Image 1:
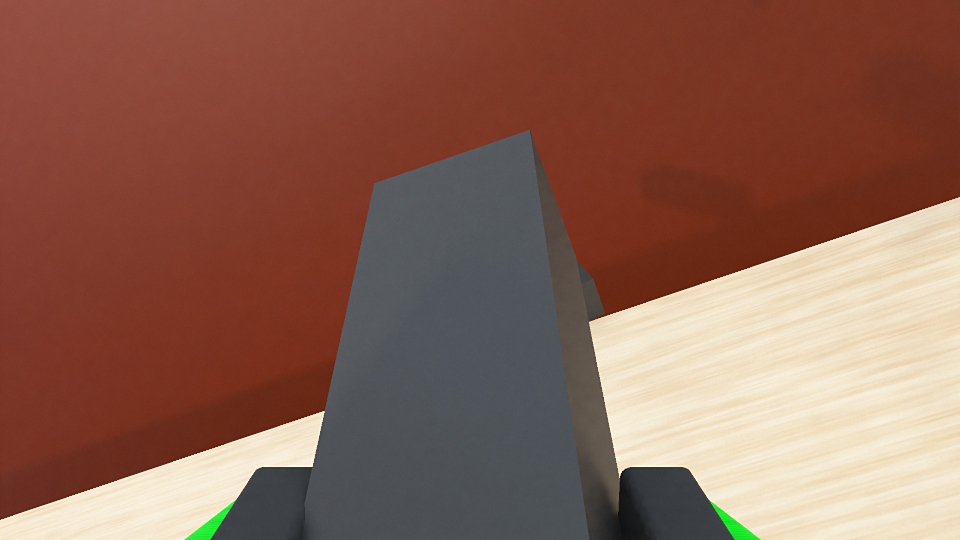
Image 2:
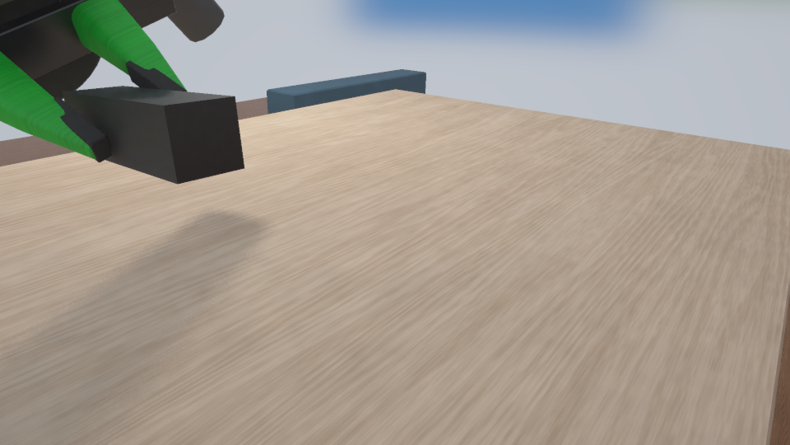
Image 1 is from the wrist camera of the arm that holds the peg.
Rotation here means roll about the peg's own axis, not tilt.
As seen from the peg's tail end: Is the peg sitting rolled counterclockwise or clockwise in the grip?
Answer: counterclockwise
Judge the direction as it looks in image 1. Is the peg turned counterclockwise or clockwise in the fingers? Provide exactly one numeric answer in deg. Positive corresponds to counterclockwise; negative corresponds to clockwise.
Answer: 21
